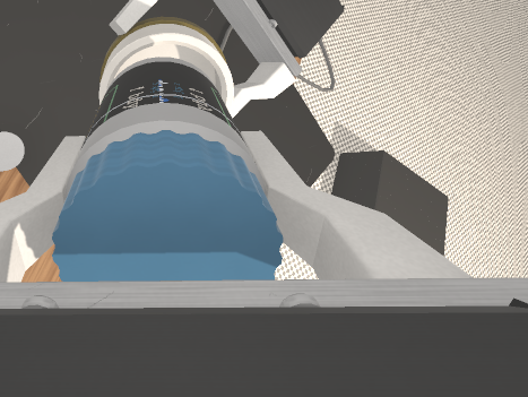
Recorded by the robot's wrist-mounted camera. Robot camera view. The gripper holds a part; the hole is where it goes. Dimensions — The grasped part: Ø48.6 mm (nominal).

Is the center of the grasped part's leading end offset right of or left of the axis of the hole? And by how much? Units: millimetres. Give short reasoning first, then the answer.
Leading end at (161, 113), hole at (166, 100)
Gap along the axis ≈ 14.1 mm
Pushed straight in, it lands at (160, 98)
Its miss has a component of 6.2 px left
Scale that way ≈ 2.21 px/mm
Offset = 6.2 / 2.21 = 2.8 mm
Answer: Left, 2.8 mm

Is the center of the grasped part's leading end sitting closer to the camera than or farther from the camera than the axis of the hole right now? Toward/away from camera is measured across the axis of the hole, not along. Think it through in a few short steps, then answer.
Leading end at (161, 113), hole at (166, 100)
Gap along the axis ≈ 14.1 mm
Pushed straight in, it lands at (160, 98)
Its miss has a component of 2.8 px closer to the camera
Scale that way ≈ 1.96 px/mm
Offset = 2.8 / 1.96 = 1.4 mm
Answer: Closer

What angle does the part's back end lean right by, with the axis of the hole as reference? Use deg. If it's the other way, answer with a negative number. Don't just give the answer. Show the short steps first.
Leading end at (161, 113)
50 mm back along its center line: (164, 192)
If it were straight, that would be at (171, 205)
The difference has a component of 5.1 px left
At about 3.75 px/mm, that's 5.1 / 3.75 = 1.4 mm
Its back end leans asin(1.4 / 50) = 2° that way, so its leading end points right
Answer: -2

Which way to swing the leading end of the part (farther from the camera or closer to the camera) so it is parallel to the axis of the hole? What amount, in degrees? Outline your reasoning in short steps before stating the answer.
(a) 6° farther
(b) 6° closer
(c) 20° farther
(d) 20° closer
If it were straight, the part would be seen about 30° from end-on
It's seen about 24° from end-on
Its back end leans 30 - 24 = 6° closer to the camera, so its leading end points farther from the camera
Answer: b
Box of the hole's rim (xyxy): [110, 45, 222, 145]
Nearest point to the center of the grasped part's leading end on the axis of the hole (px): (168, 115)
